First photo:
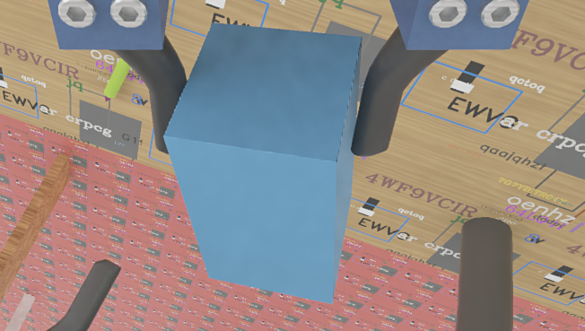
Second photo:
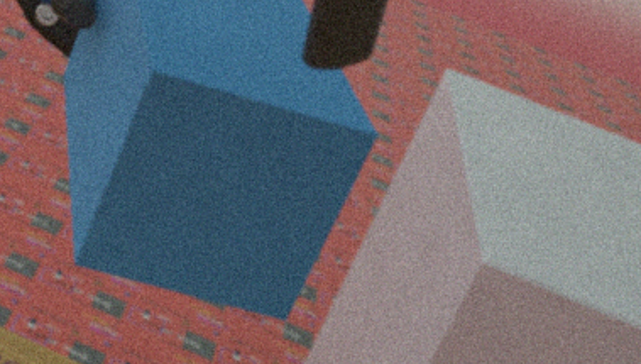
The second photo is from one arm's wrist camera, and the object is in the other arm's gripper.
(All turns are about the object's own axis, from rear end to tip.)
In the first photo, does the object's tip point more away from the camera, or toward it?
away
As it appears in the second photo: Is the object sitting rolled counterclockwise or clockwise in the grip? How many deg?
counterclockwise, 16°
